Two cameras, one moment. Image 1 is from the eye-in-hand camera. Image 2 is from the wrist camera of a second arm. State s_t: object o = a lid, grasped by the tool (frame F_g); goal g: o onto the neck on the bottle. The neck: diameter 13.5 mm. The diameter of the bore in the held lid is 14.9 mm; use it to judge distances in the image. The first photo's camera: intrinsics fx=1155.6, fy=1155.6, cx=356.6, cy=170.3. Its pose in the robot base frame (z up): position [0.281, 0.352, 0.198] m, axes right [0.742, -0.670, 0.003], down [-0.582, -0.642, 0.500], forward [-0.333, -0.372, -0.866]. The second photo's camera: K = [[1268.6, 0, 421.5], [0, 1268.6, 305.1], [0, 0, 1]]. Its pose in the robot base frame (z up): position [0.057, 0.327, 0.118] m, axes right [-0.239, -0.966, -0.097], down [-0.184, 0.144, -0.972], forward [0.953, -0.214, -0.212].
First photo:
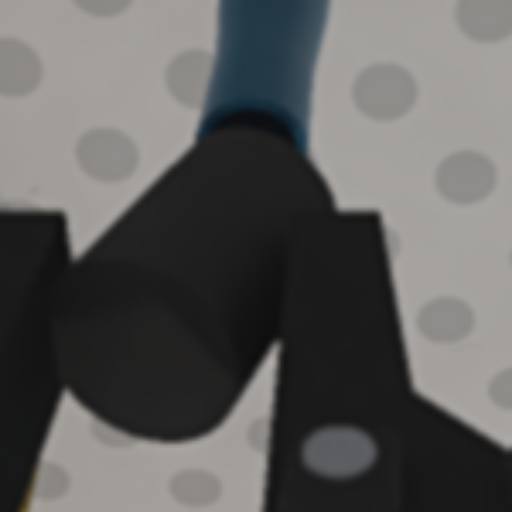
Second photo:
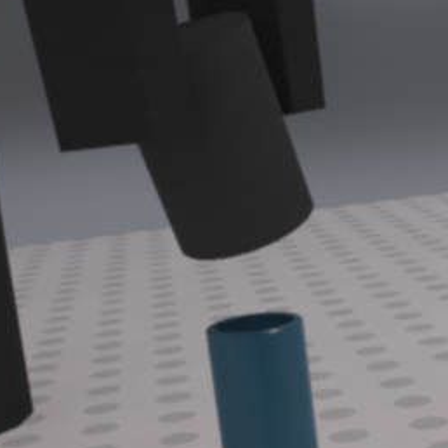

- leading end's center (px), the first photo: x=254, y=209
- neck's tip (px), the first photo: x=251, y=150
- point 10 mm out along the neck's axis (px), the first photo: x=244, y=194
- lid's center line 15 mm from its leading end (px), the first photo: x=195, y=282
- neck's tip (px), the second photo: x=254, y=322
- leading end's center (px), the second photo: x=247, y=227
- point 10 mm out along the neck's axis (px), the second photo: x=245, y=251
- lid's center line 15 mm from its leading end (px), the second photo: x=209, y=126
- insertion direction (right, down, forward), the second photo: [0.10, 0.97, 0.21]
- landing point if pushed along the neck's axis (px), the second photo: x=259, y=320
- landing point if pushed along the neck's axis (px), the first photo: x=263, y=149

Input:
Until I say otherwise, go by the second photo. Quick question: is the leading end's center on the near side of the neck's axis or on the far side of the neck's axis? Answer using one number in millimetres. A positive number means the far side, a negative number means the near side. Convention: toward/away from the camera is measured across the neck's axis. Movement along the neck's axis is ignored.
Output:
+1.2

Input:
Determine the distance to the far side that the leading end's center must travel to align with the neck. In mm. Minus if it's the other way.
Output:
-1.2

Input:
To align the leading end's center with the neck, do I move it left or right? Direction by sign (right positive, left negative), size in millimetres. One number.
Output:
-0.8

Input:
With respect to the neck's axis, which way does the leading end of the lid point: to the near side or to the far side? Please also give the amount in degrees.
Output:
12.7° to the far side

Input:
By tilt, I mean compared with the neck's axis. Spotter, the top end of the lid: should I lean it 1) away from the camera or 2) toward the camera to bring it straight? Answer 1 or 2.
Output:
1

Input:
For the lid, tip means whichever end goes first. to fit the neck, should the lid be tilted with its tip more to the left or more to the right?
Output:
left

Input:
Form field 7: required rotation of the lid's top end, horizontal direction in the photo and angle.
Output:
Right, 12.7°

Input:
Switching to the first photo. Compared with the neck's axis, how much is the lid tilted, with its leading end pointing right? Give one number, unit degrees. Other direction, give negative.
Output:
+17.9

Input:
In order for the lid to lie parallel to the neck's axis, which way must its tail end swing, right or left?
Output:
right
